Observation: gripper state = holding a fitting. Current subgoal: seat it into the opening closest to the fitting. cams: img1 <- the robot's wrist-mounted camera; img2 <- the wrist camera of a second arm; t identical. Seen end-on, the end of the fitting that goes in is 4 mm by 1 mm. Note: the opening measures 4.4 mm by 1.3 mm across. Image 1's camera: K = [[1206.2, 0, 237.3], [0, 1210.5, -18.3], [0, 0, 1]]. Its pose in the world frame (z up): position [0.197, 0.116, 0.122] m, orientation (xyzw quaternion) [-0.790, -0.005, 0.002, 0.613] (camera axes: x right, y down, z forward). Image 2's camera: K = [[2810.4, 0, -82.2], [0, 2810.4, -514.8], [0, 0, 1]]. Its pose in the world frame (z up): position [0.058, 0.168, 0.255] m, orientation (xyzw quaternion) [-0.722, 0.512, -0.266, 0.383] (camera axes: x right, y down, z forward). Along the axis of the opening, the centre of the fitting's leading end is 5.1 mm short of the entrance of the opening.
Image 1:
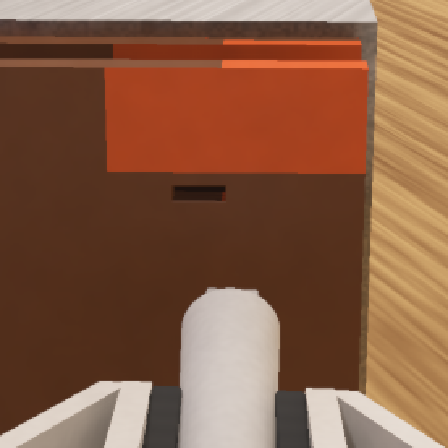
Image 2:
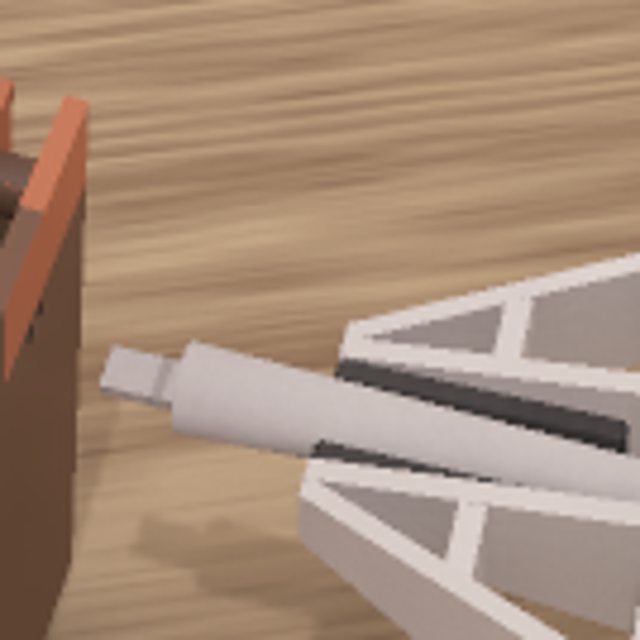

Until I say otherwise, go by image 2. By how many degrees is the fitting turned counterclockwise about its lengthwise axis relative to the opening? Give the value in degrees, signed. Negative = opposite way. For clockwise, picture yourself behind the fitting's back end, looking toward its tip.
-2
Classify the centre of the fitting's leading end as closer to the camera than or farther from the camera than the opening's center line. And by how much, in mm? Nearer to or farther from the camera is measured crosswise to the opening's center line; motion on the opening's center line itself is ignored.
7 mm farther
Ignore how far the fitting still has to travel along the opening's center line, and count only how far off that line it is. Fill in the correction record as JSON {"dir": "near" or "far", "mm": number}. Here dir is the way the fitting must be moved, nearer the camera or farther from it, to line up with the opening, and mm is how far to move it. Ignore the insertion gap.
{"dir": "near", "mm": 7}
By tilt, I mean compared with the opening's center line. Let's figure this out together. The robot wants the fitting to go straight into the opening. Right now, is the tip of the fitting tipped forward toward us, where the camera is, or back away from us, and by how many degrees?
Back away from us, 4 degrees.
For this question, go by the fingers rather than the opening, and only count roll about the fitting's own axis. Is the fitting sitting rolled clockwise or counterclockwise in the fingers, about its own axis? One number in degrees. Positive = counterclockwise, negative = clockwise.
0
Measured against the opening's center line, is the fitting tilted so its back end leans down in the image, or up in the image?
Up
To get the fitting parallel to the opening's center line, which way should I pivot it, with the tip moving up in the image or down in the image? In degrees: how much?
3° up
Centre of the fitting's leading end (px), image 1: (232, 294)
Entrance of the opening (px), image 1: (199, 193)
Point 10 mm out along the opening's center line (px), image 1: (193, 249)
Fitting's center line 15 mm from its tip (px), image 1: (228, 389)
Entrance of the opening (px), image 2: (34, 326)
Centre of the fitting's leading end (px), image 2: (106, 369)
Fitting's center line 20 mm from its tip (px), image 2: (360, 427)
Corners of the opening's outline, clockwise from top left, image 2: (43, 298), (42, 310), (25, 354), (25, 342)
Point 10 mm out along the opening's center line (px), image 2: (160, 361)
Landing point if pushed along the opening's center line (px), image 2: (43, 352)
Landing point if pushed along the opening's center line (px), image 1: (232, 264)
